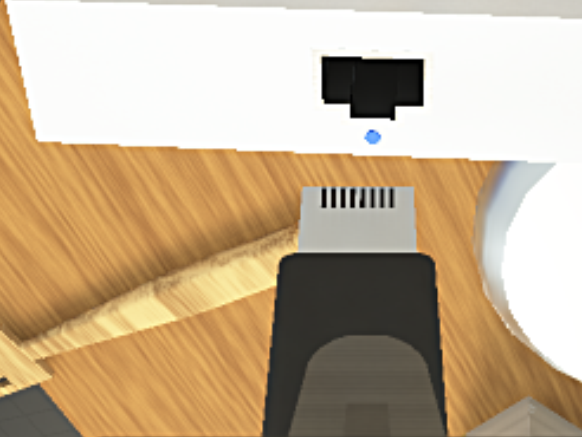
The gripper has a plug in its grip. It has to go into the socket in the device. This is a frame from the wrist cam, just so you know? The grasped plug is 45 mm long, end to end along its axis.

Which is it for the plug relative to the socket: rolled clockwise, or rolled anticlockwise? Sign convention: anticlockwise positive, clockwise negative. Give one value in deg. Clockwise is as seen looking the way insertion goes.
0.0

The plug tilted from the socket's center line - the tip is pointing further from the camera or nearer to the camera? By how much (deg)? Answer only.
further, 9.0°

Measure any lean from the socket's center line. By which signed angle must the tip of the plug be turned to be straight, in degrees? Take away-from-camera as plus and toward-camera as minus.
-9.0°

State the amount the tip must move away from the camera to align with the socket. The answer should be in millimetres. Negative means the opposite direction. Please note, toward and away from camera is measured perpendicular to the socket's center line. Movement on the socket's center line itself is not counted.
0.0

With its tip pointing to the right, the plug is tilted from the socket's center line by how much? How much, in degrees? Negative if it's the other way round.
-3.1

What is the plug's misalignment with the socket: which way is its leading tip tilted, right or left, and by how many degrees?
Left, 3.1 degrees

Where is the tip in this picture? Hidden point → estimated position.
[358, 211]

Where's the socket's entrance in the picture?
[372, 81]

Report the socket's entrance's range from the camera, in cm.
15.2 cm

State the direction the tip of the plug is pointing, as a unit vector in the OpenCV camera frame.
[0.00, -0.51, 0.86]

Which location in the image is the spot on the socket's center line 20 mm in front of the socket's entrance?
[361, 196]

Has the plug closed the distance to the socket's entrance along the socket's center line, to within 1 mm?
no

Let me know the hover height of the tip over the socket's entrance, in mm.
22.4 mm

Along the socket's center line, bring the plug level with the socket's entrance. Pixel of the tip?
[371, 81]
